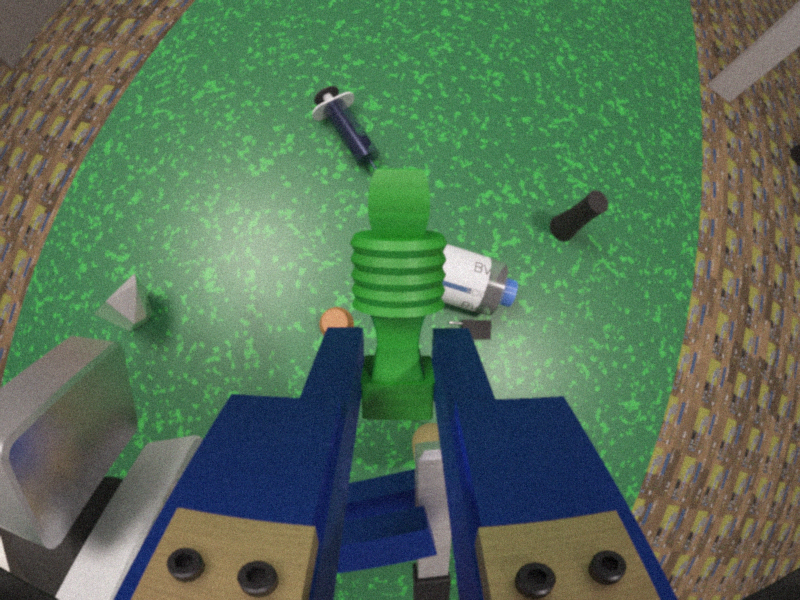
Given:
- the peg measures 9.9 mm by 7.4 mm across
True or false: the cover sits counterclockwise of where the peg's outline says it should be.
False.
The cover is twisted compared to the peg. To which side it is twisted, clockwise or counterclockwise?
Clockwise
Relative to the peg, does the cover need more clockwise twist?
No.
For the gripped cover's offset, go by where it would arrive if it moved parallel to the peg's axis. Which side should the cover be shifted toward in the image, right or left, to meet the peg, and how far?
Right, 10 mm
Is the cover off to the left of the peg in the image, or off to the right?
It's off to the left.
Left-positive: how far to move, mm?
-10 mm
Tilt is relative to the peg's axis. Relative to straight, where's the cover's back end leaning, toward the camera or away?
It's leaning toward the camera.
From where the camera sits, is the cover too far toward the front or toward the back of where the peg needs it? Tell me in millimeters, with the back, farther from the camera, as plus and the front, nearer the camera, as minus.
+2 mm
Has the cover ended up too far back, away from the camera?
Yes
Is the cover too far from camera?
Yes
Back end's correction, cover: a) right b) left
b
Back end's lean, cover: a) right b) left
a
